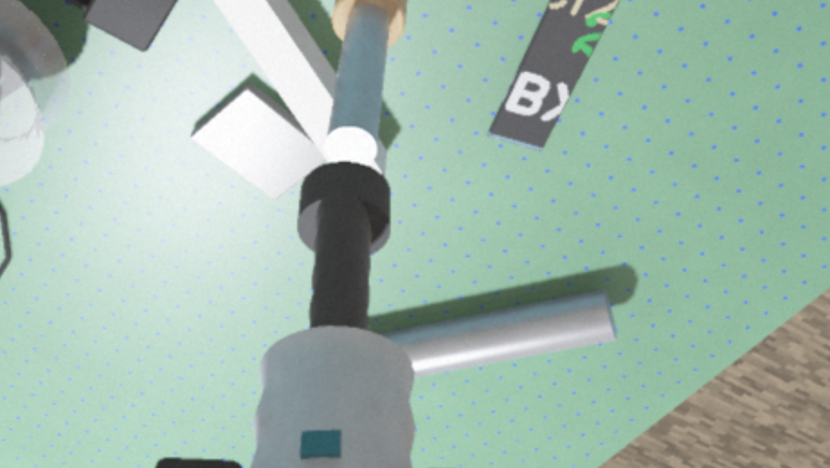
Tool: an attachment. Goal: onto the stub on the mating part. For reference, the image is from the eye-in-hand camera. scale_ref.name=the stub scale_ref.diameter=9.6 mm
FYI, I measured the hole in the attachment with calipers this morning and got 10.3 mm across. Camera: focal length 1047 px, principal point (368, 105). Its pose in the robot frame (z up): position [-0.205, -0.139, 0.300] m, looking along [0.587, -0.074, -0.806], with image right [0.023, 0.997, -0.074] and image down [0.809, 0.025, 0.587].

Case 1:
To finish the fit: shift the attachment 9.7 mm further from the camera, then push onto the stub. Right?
Not yet. Tilt the attachment's tail end 4° to the left and 4° nearer to the camera, pivoting on its leading end. Then make that move, and guide it straight on.
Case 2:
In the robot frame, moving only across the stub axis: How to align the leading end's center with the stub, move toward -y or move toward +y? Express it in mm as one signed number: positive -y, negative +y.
1.6
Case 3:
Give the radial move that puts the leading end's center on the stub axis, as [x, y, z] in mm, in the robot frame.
[9.6, -1.6, 0.0]
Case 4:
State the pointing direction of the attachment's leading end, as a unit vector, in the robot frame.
[-0.08, -0.05, -1.00]
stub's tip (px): (350, 148)
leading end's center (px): (345, 191)
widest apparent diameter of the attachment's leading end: 91 px
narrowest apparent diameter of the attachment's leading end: 64 px
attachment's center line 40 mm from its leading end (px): (335, 407)
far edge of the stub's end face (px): (347, 167)
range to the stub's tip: 19.3 cm
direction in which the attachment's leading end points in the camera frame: [0.02, -0.65, 0.76]
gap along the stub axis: 23.4 mm
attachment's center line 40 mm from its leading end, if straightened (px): (317, 392)
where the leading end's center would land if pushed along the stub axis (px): (357, 106)
